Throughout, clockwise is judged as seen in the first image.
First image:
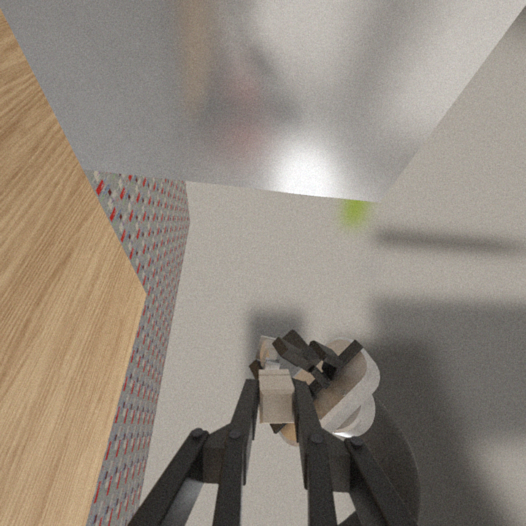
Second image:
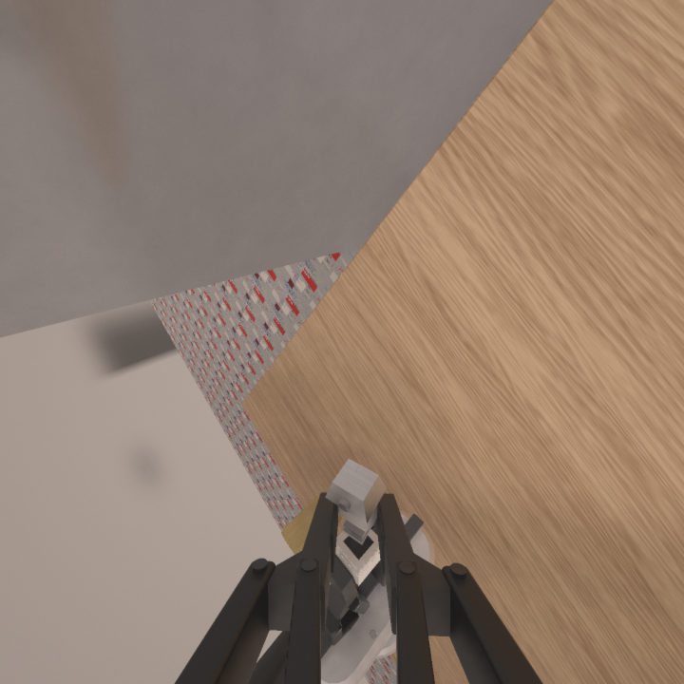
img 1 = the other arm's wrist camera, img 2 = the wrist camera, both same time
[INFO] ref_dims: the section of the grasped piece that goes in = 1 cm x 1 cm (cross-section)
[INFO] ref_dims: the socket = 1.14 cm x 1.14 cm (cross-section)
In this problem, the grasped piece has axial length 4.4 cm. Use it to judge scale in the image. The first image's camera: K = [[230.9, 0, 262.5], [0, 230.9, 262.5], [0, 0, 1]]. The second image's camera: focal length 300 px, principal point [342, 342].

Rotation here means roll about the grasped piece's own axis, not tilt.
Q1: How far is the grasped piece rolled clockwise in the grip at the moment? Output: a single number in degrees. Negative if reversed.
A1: -31.6
